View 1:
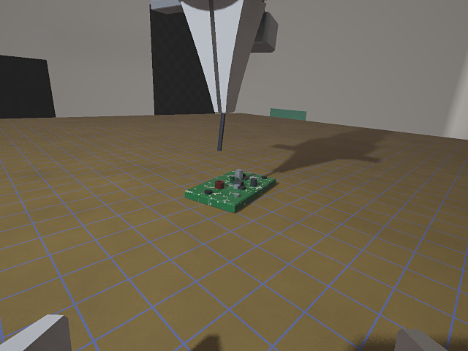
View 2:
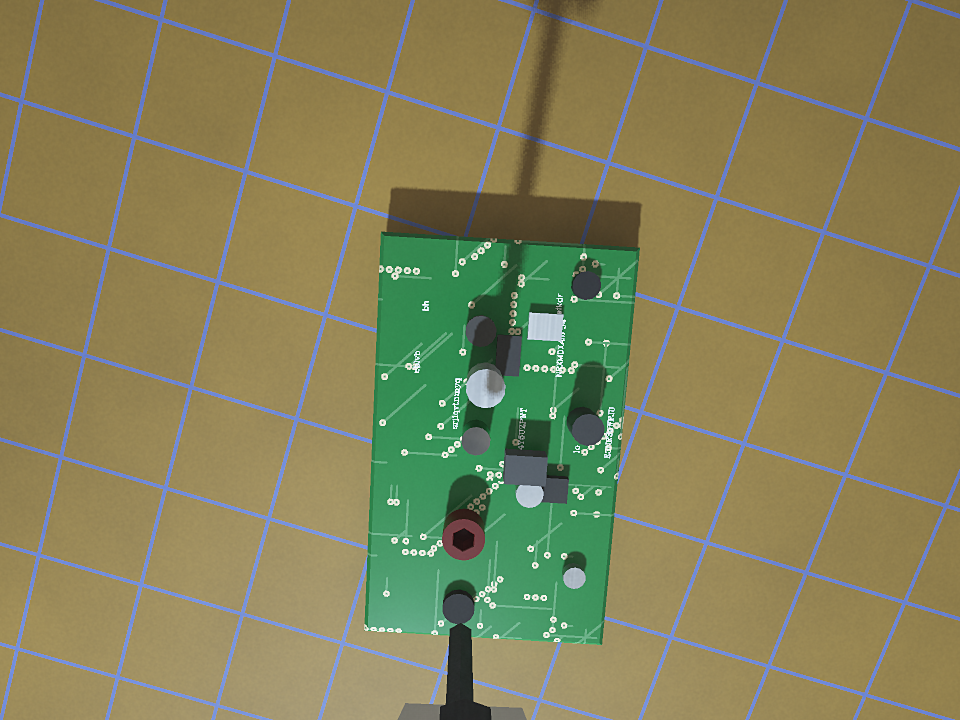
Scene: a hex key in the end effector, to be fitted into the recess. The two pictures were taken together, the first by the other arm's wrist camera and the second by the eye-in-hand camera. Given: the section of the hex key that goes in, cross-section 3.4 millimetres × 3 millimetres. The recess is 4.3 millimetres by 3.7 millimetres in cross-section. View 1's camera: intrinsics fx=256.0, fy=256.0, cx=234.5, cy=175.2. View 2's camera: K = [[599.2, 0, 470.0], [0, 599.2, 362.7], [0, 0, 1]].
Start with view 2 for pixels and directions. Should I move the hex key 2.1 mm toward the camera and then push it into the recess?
Not yet. Tilt the hex key's tail end 8° away from the camera, pivoting on its tip. Then make that move, and slide it straight in.
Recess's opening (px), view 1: (219, 181)
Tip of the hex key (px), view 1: (219, 150)
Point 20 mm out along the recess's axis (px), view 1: (220, 158)
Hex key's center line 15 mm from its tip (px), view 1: (221, 131)
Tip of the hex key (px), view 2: (460, 634)
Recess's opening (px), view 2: (463, 539)
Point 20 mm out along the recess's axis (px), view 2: (461, 596)
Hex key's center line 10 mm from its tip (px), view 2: (459, 671)
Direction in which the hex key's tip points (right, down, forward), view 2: [-0.01, 0.00, 1.00]
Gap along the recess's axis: 26.2 mm
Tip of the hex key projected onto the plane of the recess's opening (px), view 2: (463, 551)
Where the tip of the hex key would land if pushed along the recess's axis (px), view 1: (218, 182)
